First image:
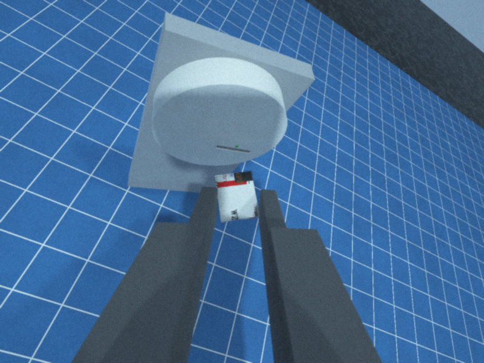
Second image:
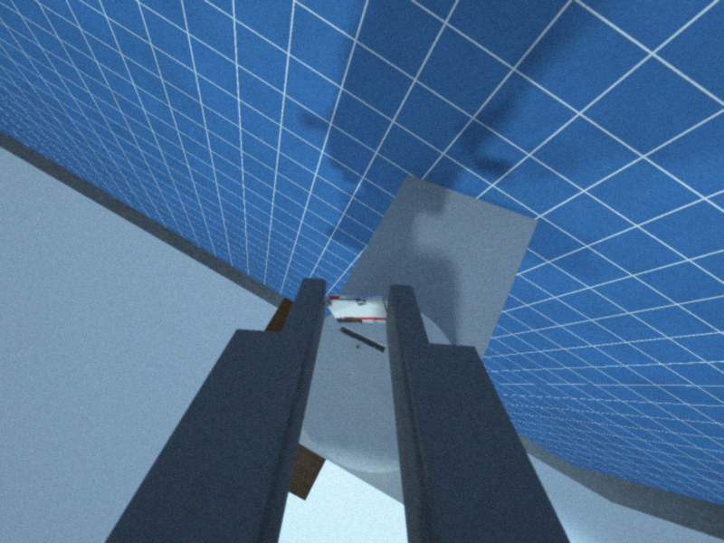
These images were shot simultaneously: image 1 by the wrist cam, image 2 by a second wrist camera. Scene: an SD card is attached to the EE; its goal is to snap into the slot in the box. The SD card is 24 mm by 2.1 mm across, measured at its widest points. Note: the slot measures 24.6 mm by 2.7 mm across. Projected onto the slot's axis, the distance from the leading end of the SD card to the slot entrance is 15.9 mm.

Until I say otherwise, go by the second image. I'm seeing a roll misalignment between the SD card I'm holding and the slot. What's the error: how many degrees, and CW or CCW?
24° CCW
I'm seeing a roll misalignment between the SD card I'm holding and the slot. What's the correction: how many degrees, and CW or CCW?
24° CW
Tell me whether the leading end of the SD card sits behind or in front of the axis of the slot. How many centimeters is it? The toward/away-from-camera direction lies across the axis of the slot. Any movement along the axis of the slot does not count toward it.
behind, 0.33 cm
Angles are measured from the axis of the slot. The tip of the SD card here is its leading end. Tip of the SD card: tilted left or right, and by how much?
Right by 4°
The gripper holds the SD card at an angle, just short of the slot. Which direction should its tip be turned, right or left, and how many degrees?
Left, 4 degrees
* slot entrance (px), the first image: (233, 149)
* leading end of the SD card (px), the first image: (233, 173)
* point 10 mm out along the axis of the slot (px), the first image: (235, 162)
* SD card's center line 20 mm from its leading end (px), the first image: (237, 201)
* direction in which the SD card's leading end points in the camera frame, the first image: [-0.16, -0.88, 0.45]
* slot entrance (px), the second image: (362, 338)
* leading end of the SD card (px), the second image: (363, 320)
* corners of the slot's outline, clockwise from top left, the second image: (341, 326), (385, 347), (383, 351), (339, 330)
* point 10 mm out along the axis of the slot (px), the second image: (360, 332)
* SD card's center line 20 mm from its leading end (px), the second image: (357, 307)
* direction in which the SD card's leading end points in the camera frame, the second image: [0.14, 0.39, 0.91]
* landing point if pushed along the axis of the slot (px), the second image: (366, 330)
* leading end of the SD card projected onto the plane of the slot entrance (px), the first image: (231, 153)
